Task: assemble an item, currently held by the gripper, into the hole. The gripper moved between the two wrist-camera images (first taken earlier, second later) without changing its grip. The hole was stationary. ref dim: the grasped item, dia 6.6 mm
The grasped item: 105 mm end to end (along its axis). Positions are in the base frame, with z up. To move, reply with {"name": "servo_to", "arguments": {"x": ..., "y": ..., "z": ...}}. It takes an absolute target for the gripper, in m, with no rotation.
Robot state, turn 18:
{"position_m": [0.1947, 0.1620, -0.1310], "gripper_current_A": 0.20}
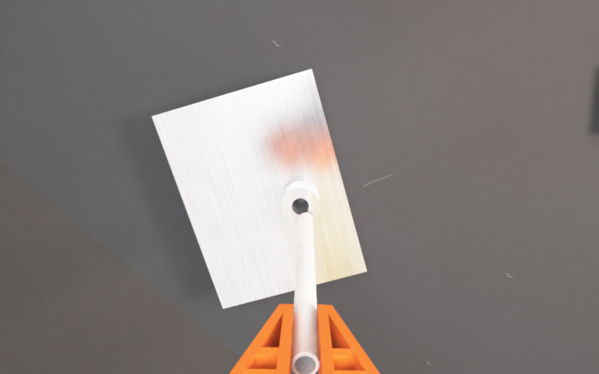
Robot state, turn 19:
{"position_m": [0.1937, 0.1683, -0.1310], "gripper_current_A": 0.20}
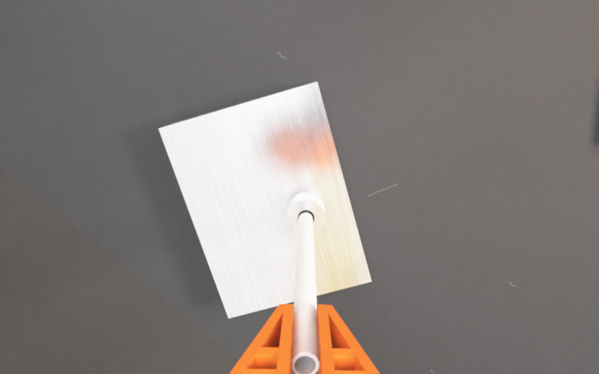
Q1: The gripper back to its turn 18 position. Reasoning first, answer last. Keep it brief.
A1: Now at [0.1937, 0.1683, -0.1310]
Move by [0.0010, -0.0063, 0.0000]
x: 0.1937 + 0.0010 = 0.1947
y: 0.1683 - 0.0063 = 0.1620
z: -0.1310 + 0.0000 = -0.1310
Answer: {"name": "servo_to", "arguments": {"x": 0.1947, "y": 0.1620, "z": -0.1310}}
